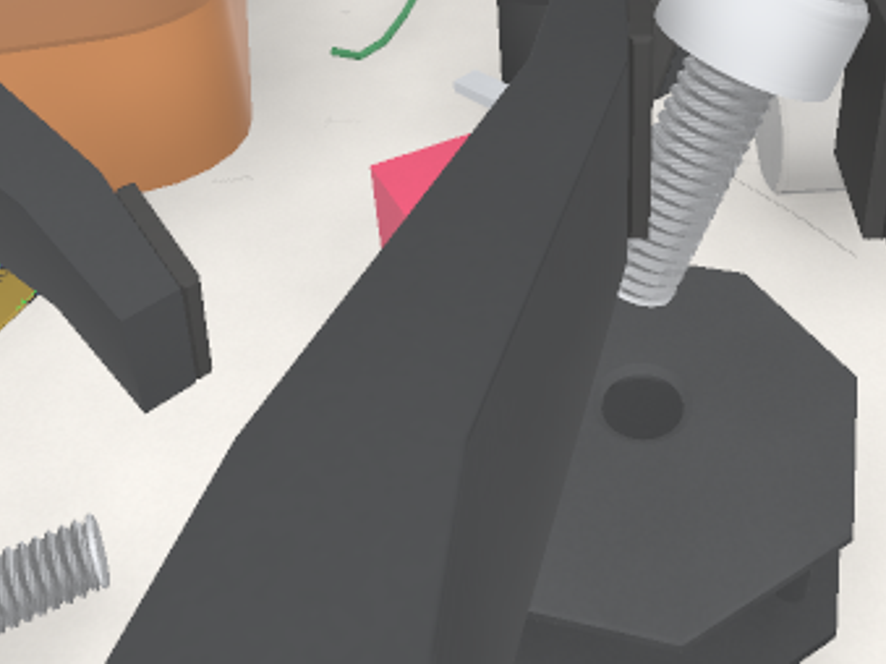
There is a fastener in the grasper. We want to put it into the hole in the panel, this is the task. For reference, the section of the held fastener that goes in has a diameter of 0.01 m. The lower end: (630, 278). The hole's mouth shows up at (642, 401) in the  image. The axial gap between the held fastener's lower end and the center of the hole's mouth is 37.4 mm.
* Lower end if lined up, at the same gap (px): (647, 183)
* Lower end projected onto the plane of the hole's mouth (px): (627, 508)

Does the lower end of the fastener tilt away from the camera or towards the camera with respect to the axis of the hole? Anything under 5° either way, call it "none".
Towards

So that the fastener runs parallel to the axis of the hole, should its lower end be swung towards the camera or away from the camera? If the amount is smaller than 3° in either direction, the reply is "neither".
Away
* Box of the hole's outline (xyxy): [601, 370, 683, 435]
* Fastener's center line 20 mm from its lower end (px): (708, 120)
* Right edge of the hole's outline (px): (683, 403)
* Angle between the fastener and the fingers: 99°
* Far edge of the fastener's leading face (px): (628, 254)

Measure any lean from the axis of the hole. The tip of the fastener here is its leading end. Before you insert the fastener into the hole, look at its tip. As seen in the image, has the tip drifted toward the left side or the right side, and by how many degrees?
The left side, 22 degrees

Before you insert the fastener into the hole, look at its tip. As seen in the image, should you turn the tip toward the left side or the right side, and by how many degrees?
The right side, 22 degrees

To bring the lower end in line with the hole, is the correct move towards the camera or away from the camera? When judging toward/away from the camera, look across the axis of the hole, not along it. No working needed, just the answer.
Away
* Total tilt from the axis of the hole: 25°
